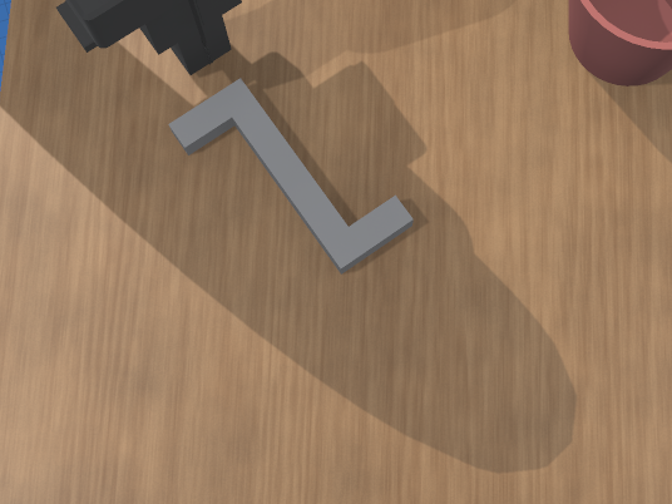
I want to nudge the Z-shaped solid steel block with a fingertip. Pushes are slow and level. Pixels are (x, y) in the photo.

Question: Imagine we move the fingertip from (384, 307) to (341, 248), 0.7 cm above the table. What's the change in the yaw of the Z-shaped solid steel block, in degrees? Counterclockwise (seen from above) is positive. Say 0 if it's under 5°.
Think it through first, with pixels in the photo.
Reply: In the photo, it goes mostly up.
The center of mass is at (290, 175).
The push's line passes through the center of mass.
Pushing up, through the center of mass, slides it with almost no turn.
Answer: 0
